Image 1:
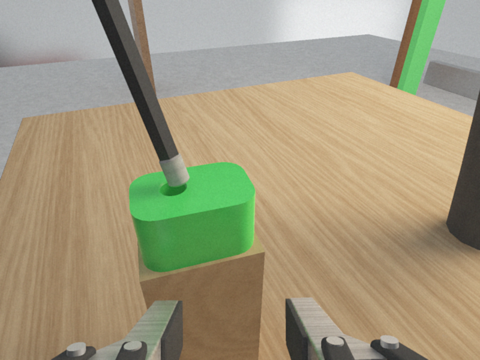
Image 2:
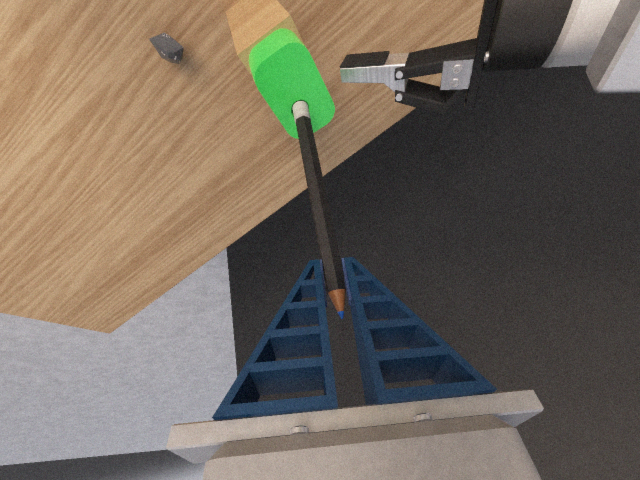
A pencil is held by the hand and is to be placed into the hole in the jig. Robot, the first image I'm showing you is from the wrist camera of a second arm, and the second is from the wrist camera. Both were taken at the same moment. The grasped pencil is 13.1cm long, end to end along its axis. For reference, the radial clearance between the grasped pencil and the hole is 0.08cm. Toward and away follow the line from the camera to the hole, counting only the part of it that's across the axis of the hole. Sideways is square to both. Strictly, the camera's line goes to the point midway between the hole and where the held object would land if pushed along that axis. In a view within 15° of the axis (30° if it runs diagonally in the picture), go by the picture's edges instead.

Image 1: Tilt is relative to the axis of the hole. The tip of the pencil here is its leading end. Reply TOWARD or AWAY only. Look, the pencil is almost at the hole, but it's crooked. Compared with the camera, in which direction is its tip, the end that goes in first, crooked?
TOWARD
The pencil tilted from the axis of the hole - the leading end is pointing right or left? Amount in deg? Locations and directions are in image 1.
right, 13 deg
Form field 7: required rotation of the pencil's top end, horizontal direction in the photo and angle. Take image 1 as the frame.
Right, 13°
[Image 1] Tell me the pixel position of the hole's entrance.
(172, 187)
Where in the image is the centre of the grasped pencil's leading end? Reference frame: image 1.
(179, 182)
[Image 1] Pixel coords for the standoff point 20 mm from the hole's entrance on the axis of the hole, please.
(166, 147)
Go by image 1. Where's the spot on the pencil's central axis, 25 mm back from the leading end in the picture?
(158, 129)
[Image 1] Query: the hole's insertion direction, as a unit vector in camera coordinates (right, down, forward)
[0.00, 0.83, 0.56]
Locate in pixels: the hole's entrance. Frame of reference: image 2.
(300, 110)
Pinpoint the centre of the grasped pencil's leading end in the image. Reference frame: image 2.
(300, 106)
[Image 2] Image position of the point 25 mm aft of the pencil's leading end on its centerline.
(306, 136)
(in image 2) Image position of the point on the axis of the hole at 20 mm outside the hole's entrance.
(308, 124)
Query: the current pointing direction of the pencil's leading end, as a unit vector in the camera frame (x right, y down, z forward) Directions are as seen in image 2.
[-0.17, -0.90, 0.41]
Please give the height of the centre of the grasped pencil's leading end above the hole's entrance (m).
0.002 m
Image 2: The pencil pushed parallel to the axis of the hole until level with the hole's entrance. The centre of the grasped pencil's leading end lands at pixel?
(299, 104)
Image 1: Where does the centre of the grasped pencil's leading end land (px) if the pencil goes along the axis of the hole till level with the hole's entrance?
(180, 187)
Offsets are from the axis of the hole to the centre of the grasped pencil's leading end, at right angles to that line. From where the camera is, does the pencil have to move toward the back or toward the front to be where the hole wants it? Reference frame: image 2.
back
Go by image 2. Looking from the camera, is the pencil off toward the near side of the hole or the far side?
Near side
